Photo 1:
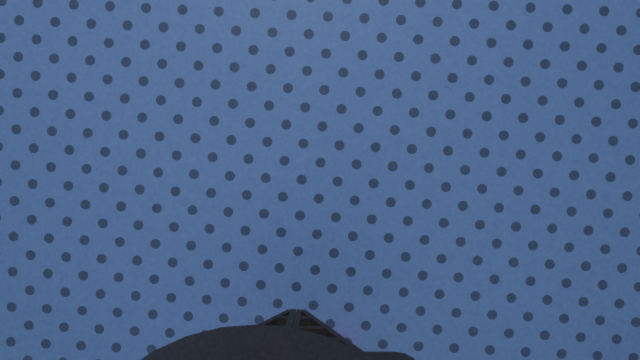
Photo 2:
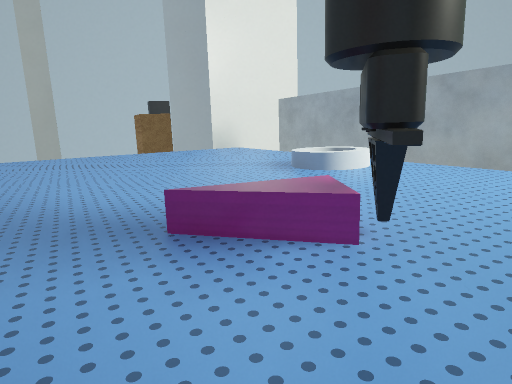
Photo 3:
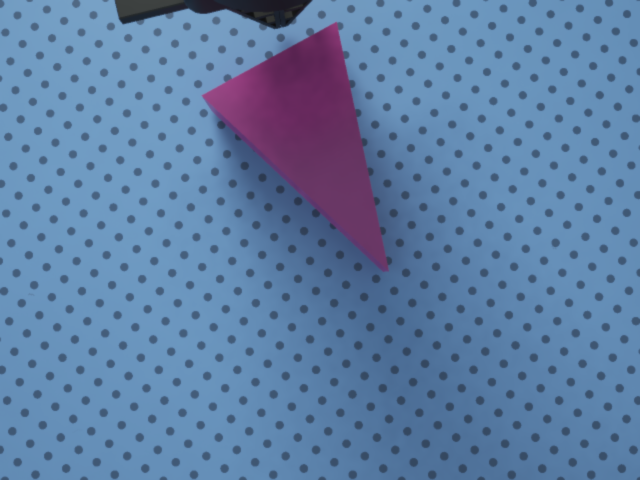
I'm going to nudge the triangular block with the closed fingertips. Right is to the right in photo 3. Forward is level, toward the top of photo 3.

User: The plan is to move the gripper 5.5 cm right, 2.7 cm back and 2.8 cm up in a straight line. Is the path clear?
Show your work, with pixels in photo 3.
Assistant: Path of the gripper's tip: (279, 21) to (406, 58)
Height above the table: 0.7 cm to 3.6 cm
After 1.9 cm, a finger hits the triangular block at (332, 25).
Answer: No
